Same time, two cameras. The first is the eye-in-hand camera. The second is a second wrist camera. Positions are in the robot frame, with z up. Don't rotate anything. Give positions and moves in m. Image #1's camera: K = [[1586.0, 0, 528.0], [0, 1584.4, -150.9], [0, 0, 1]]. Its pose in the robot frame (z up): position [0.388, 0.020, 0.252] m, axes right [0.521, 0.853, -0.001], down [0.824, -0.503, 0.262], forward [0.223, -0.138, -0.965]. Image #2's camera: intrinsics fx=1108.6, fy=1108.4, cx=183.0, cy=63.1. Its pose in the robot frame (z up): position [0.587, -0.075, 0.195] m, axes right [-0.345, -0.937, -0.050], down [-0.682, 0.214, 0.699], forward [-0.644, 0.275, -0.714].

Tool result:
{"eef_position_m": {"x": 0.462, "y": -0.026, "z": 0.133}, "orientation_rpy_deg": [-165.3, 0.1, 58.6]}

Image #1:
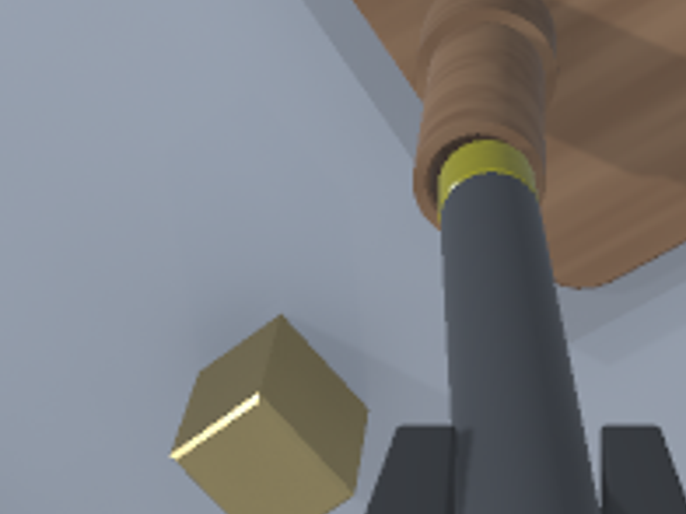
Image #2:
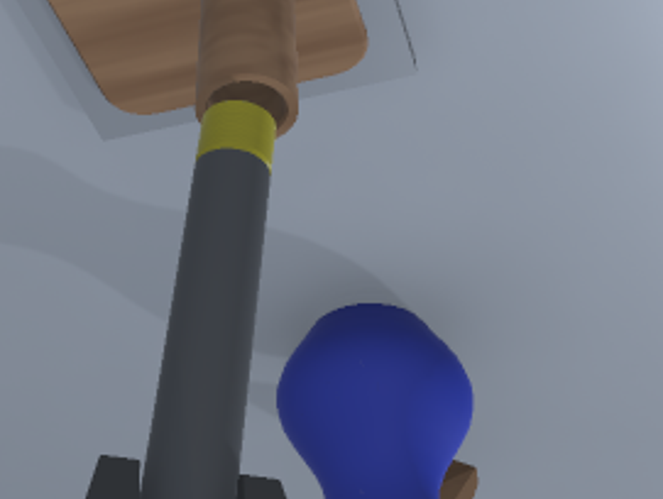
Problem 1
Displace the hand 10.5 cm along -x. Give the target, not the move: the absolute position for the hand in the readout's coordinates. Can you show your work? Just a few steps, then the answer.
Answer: Now at {"x": 0.462, "y": -0.026, "z": 0.133}
Move by {"x": -0.105, "y": 0.000, "z": 0.000}
x: 0.462 - 0.105 = 0.357
y: -0.026 + 0.000 = -0.026
z: 0.133 + 0.000 = 0.133
=> {"x": 0.357, "y": -0.026, "z": 0.133}
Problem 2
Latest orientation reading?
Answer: [-165.3, 0.1, 58.6]
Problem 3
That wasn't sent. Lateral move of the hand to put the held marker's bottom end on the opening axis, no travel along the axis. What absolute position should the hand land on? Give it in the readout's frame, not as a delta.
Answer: {"x": 0.462, "y": -0.027, "z": 0.133}
